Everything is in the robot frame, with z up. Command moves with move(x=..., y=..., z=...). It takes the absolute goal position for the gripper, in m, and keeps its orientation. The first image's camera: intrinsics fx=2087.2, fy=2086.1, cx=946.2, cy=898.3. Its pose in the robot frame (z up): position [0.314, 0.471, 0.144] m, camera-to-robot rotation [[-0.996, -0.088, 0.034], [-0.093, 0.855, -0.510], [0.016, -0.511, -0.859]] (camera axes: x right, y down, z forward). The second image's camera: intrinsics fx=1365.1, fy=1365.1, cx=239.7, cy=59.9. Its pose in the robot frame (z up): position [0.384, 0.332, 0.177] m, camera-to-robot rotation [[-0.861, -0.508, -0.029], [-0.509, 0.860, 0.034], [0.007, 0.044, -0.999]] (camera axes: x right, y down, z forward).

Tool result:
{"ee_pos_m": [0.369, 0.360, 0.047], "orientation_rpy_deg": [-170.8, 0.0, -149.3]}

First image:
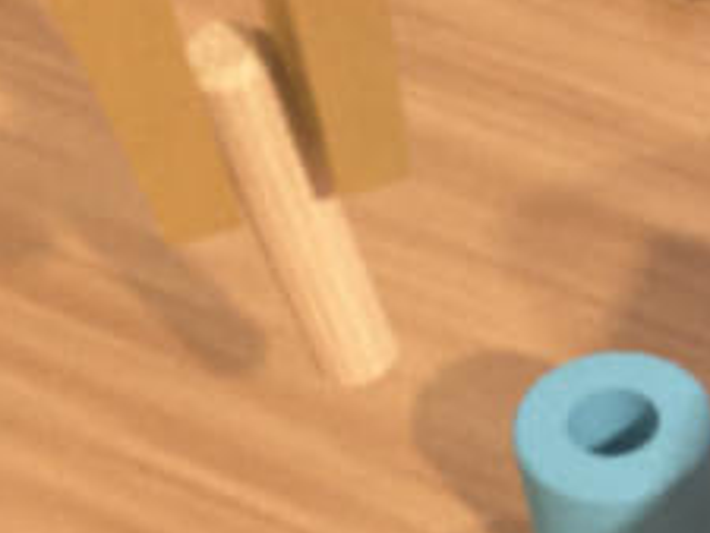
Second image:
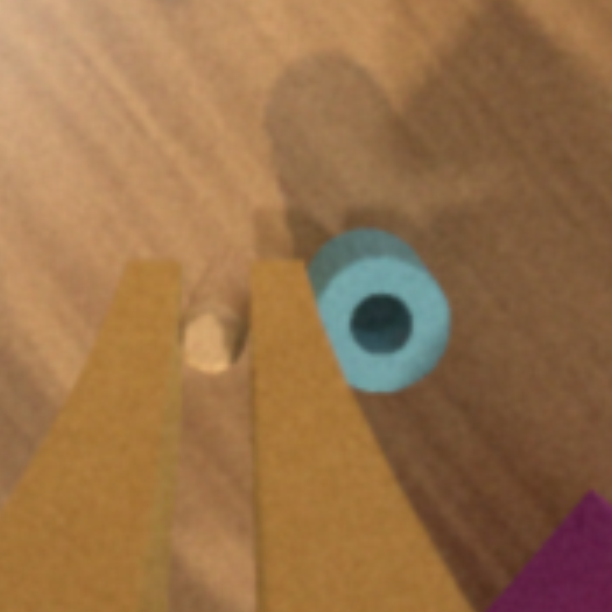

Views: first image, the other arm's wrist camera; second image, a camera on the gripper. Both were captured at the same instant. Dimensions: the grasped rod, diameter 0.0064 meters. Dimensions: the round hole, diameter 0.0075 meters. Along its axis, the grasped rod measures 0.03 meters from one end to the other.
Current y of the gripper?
0.360

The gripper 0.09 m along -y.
move(x=0.369, y=0.270, z=0.047)

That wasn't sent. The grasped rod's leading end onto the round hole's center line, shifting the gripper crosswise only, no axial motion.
move(x=0.350, y=0.358, z=0.047)
